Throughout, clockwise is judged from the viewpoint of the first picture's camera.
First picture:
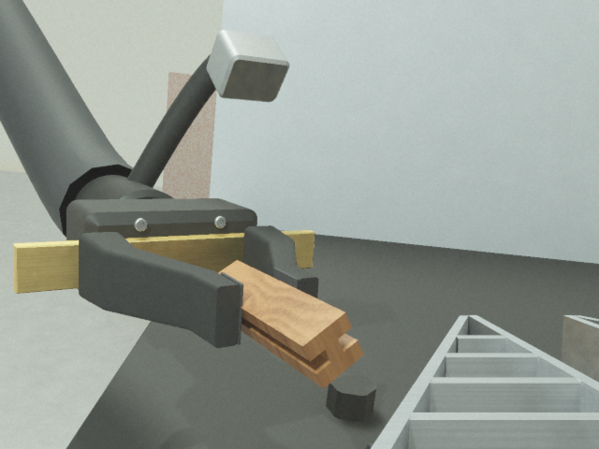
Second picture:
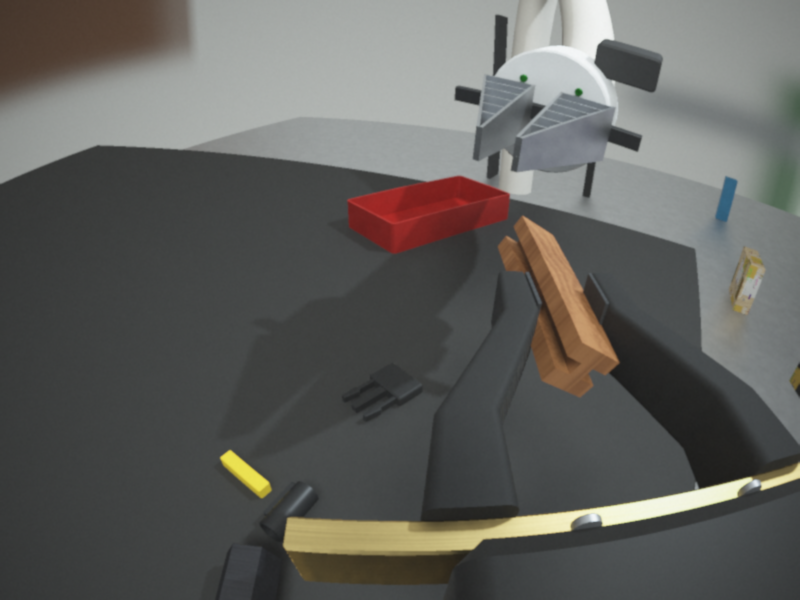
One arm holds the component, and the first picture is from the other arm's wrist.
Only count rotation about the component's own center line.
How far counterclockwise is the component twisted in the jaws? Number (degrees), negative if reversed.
30

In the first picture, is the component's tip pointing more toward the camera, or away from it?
Toward
